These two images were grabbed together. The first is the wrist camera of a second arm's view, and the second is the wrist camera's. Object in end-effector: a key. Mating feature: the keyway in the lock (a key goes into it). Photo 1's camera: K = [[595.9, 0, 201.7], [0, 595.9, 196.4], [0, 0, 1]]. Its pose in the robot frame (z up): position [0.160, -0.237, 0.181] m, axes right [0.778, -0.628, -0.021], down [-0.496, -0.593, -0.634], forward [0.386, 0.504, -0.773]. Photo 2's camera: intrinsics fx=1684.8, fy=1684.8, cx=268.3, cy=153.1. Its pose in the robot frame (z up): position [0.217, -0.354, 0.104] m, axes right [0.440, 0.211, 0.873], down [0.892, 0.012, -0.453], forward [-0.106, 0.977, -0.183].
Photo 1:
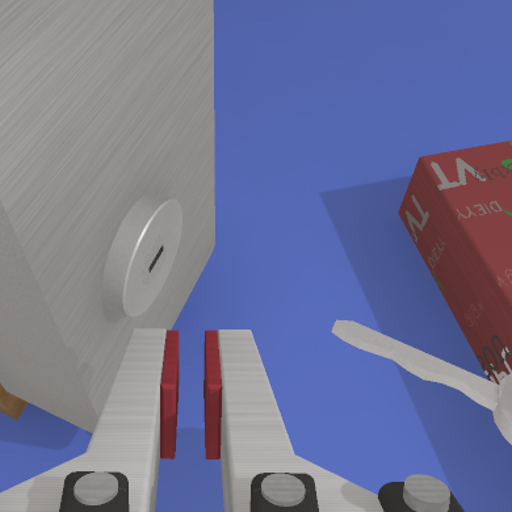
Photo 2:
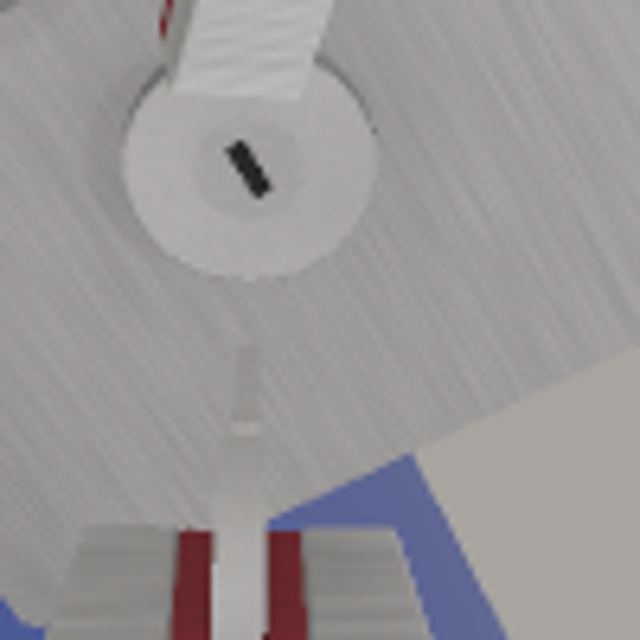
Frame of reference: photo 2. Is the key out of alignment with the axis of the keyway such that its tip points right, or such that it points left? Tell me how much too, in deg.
Right, 1 degree

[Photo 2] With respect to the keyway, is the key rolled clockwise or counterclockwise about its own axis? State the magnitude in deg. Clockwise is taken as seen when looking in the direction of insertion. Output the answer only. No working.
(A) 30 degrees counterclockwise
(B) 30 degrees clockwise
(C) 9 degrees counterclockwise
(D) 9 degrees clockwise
B

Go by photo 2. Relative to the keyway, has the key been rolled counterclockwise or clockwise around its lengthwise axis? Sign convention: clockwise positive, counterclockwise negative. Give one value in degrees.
30

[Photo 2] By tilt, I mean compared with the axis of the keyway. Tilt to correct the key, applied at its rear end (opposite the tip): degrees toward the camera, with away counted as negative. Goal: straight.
-5°

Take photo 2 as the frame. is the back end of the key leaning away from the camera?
no

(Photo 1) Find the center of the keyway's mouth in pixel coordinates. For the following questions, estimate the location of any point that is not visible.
(156, 258)

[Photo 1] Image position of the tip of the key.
(334, 325)

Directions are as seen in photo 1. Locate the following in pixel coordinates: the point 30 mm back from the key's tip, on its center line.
(482, 391)

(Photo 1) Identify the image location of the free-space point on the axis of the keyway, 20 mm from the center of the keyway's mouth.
(236, 289)

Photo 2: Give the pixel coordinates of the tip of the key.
(249, 355)

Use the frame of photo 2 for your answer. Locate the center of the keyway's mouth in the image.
(249, 169)

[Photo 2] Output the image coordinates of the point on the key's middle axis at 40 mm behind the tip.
(240, 603)

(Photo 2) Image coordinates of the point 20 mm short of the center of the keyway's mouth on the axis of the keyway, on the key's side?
(248, 247)

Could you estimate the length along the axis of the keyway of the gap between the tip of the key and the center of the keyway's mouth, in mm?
42.0 mm

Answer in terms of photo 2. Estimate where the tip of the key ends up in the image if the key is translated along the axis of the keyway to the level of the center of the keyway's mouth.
(250, 169)

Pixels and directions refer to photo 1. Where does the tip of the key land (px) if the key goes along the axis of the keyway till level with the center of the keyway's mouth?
(156, 258)

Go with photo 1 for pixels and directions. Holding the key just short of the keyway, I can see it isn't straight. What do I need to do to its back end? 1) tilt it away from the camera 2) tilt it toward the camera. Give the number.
1

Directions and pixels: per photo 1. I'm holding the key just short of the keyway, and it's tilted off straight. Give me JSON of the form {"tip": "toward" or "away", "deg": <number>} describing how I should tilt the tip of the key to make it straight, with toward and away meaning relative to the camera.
{"tip": "toward", "deg": 4}
